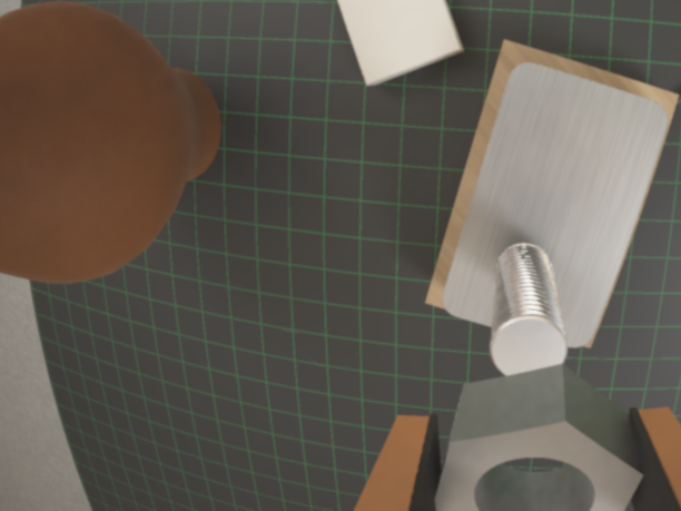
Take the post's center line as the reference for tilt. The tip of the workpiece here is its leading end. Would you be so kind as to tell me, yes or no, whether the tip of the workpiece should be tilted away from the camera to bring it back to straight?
Yes
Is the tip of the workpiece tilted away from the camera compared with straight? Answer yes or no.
no
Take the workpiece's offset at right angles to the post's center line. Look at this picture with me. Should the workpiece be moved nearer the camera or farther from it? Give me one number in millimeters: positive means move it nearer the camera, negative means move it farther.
+1 mm
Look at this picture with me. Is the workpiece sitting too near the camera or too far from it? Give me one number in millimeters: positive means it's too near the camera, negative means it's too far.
-1 mm
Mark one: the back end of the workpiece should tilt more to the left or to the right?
right
